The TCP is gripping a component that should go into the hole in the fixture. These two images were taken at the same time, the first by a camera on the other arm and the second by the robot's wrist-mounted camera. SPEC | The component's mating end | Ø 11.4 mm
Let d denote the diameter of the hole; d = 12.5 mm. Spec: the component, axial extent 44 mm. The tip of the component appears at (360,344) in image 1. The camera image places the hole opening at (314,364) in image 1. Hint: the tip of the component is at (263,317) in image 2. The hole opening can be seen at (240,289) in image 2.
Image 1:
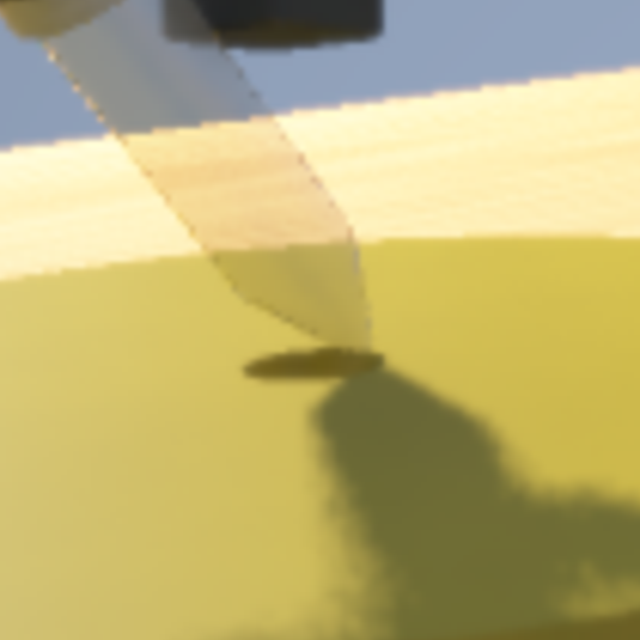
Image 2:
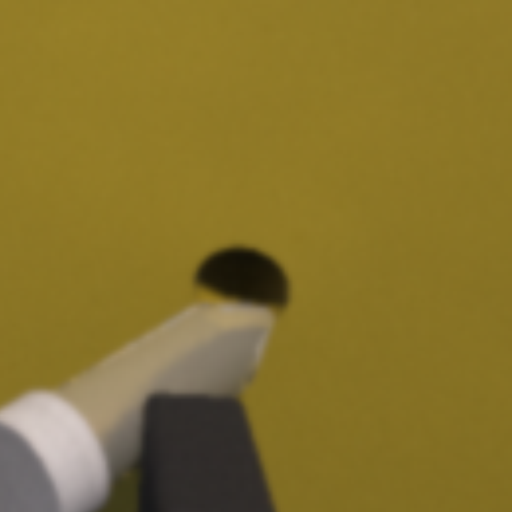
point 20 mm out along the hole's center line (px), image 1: (286,139)
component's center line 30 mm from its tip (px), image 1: (153,70)
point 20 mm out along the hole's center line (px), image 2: (232,379)
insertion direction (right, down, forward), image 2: [0.23, -0.34, 0.91]
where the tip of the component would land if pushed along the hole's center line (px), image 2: (264,310)
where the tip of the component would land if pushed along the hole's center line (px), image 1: (362,362)
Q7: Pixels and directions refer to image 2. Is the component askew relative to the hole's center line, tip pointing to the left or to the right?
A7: right
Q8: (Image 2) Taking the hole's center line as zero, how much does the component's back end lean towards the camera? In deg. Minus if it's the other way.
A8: 1.2
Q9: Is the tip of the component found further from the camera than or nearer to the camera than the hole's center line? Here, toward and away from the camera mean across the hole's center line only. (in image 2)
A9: further
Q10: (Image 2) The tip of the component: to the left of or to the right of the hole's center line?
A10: right
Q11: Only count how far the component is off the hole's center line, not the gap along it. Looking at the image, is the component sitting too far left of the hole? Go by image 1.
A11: No
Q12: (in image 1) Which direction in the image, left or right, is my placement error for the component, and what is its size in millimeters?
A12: Right, 4.1 mm
